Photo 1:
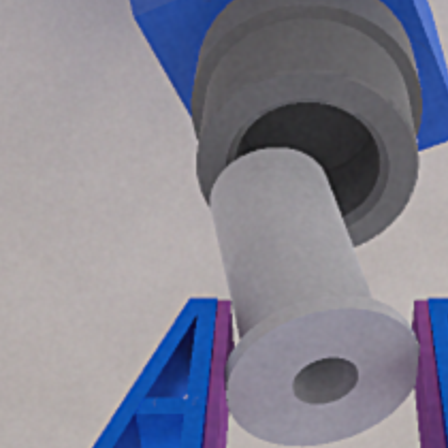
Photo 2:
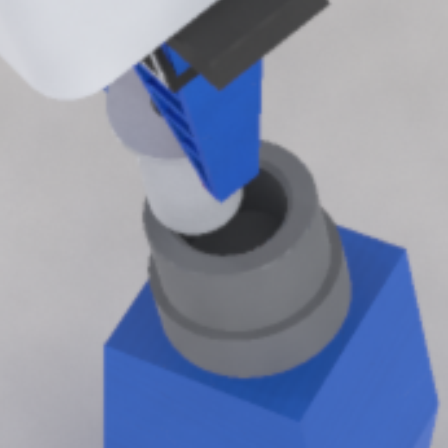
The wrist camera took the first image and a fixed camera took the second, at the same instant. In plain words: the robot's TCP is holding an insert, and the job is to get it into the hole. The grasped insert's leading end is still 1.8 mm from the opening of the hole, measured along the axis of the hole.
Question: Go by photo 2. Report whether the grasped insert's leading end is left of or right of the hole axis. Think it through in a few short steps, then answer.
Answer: Leading end at (194, 191), hole at (229, 205)
Gap along the axis ≈ 1.8 mm
Pushed straight in, it lands at (196, 197)
Its miss has a component of 29.0 px left
Scale that way ≈ 5.87 px/mm
Offset = 29.0 / 5.87 = 4.9 mm
Answer: Left
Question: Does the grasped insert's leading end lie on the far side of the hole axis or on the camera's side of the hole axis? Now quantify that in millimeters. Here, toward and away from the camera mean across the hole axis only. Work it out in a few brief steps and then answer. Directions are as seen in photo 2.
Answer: Photo 2: leading end at (194, 191), hole at (229, 205)
Photo 1: leading end at (269, 197), hole at (307, 170)
Let g be the gap along the axis, d the offset away from photo 2's camera, and s the offset to the right in photo 2
s ≈ -4.9 mm
In photo 2 it looks 3.8 mm out along the axis: 0.63 g + 0.78 d + 0.01 s = 3.8
In photo 1 it looks 3.5 mm out along the axis: 0.54 g - 0.36 d - 0.76 s = 3.5
Solving: g = 1.9 mm, d = 3.4 mm
Answer: Far side, 3.4 mm
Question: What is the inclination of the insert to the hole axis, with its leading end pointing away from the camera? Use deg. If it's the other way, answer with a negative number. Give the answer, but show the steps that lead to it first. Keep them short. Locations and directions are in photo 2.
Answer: If it were straight, the insert would be seen about 40° from end-on
It's seen about 27° from end-on
Its tail end leans 40 - 27 = 13° towards the camera, so its leading end points away from the camera
Answer: 13
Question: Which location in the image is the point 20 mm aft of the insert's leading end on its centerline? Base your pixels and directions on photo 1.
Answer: (300, 298)
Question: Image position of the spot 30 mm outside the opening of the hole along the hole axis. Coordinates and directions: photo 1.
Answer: (309, 319)
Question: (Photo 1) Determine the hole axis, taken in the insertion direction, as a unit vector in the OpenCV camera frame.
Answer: [-0.01, -0.58, 0.82]
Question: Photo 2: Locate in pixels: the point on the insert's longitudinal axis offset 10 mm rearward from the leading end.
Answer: (188, 164)
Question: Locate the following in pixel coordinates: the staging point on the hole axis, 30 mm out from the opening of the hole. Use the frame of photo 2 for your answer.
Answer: (197, 92)
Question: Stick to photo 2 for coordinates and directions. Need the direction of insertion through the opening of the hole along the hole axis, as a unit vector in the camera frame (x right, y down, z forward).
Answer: [0.24, 0.68, 0.69]
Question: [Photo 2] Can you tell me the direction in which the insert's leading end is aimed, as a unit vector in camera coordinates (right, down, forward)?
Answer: [0.17, 0.53, 0.83]
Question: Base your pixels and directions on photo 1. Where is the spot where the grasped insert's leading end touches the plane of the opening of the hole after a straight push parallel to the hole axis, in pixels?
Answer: (270, 189)
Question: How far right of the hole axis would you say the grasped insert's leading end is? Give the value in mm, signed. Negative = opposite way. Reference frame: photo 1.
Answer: -5.1
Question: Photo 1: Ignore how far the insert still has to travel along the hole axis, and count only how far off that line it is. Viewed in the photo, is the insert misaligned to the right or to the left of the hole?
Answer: Left
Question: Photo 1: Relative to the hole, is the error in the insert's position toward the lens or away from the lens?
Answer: Away from the lens
